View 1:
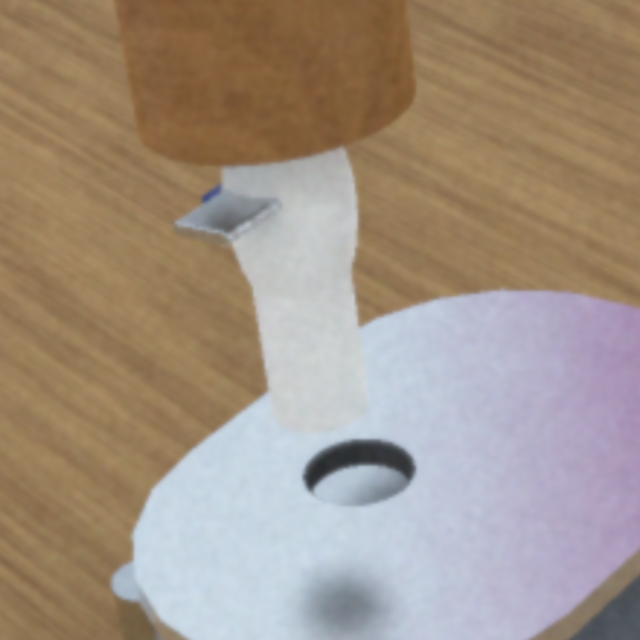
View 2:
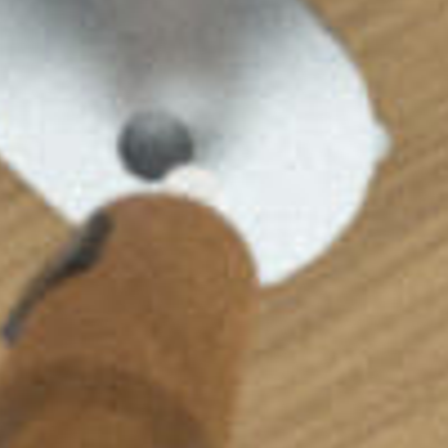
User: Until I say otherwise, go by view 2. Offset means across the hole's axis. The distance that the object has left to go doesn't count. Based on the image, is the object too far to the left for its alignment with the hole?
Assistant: No

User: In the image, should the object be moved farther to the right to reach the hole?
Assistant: No

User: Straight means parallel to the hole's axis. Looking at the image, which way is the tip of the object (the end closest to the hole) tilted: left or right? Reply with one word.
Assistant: right

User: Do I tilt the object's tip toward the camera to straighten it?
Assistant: No.

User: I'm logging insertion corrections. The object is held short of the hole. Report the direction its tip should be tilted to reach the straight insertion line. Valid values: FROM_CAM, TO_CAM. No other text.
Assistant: FROM_CAM

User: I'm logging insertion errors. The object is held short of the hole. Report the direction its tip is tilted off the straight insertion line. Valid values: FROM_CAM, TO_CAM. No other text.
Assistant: TO_CAM

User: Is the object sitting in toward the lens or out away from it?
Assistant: out

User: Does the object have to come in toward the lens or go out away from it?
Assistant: in

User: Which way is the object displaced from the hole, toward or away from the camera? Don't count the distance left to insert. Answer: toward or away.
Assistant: away
